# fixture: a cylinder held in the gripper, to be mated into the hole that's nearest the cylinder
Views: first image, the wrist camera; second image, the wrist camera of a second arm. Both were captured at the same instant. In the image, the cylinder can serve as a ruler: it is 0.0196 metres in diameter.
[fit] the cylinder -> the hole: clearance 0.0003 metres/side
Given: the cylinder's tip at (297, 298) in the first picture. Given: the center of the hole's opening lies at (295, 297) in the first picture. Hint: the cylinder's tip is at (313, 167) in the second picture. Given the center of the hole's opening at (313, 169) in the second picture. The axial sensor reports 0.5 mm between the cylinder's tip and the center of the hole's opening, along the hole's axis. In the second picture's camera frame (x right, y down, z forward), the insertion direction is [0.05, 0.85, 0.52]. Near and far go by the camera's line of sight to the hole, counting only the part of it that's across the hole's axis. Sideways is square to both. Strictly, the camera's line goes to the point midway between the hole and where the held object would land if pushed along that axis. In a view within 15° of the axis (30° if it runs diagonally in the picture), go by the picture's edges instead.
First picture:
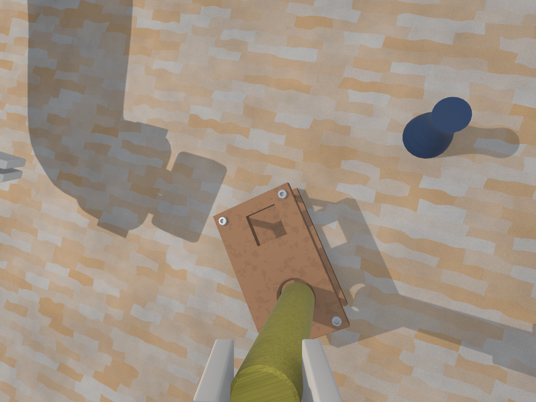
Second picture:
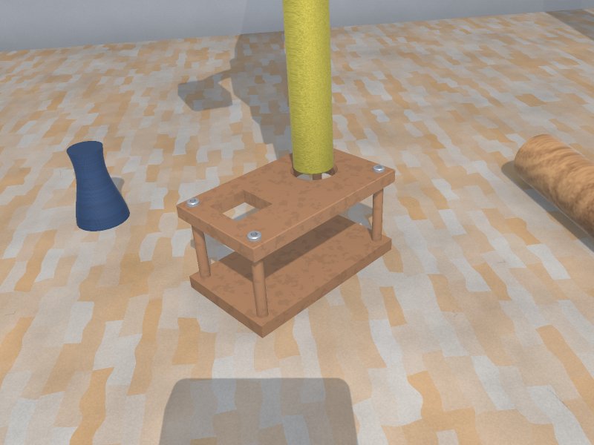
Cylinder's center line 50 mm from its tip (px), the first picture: (286, 333)
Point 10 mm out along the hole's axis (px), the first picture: (293, 302)
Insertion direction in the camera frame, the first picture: [0.23, 0.04, 0.97]
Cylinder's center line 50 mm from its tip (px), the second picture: (308, 62)
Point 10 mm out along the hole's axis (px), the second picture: (313, 150)
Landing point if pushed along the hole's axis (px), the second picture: (313, 168)
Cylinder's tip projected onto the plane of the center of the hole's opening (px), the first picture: (298, 298)

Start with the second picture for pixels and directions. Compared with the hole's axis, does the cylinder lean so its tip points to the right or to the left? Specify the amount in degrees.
Right, 1 deg

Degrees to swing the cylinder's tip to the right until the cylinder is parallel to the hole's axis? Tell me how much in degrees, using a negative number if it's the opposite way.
-1

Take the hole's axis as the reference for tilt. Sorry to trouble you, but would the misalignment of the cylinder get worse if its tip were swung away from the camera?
No

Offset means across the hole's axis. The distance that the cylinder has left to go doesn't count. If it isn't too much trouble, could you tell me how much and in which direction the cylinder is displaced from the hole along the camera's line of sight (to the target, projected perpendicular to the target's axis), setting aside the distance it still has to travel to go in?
1.3 mm away from the camera

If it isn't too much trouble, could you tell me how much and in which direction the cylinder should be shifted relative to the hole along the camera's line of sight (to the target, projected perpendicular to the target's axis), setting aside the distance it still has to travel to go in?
1.3 mm toward the camera

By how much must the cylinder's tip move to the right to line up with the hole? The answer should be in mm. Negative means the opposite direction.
0.1
